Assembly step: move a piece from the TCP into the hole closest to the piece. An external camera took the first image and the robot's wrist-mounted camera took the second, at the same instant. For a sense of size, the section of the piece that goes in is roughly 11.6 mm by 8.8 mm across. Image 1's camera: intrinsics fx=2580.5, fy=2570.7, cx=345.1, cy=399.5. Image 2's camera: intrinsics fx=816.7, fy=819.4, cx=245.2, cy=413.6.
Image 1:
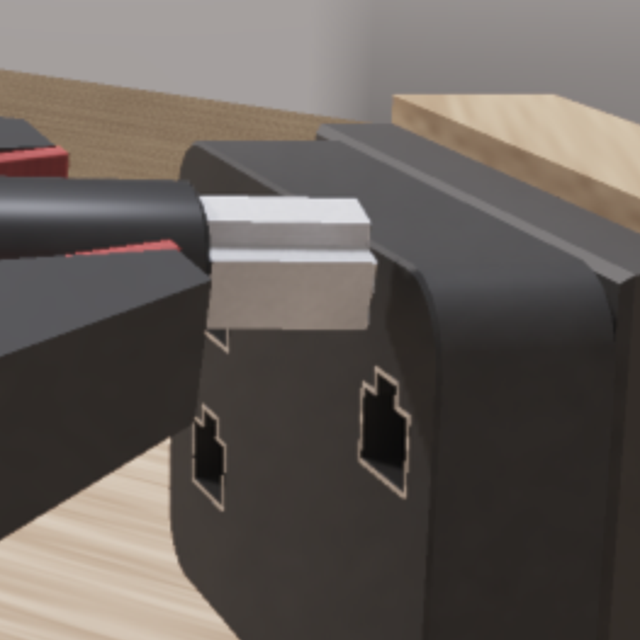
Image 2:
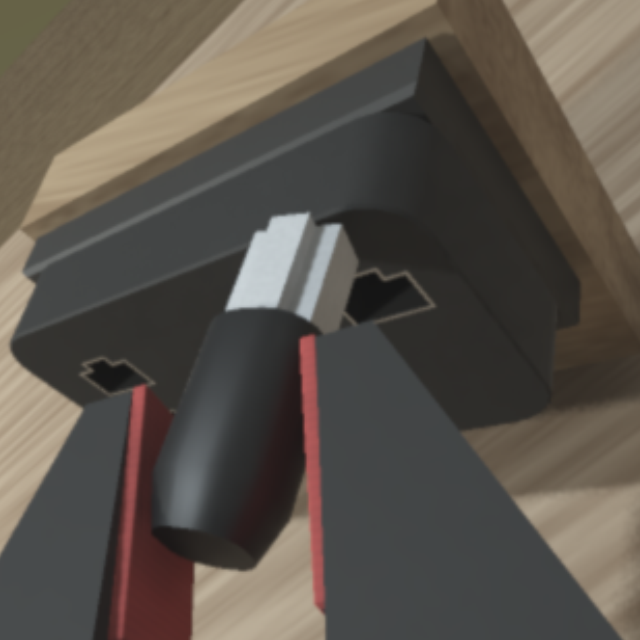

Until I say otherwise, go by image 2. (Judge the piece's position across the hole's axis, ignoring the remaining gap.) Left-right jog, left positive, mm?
-10.9 mm
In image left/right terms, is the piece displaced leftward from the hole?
Yes
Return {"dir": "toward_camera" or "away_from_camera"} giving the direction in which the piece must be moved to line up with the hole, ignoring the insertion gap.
{"dir": "away_from_camera"}
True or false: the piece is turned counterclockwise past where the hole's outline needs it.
False
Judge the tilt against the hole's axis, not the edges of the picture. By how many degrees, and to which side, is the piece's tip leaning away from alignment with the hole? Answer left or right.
3 degrees, right
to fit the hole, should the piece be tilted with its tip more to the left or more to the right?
left
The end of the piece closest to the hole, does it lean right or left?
It leans right.
